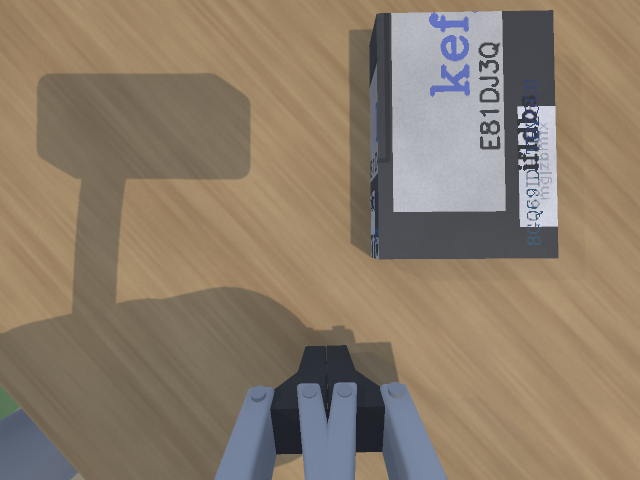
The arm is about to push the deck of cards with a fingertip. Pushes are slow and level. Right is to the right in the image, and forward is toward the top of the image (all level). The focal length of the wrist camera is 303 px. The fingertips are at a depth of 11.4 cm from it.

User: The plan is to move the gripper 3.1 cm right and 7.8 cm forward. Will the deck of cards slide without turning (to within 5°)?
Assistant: No.

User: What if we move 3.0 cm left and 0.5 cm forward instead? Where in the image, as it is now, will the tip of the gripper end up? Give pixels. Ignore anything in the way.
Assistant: (247, 353)

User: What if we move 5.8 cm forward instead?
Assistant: (326, 213)
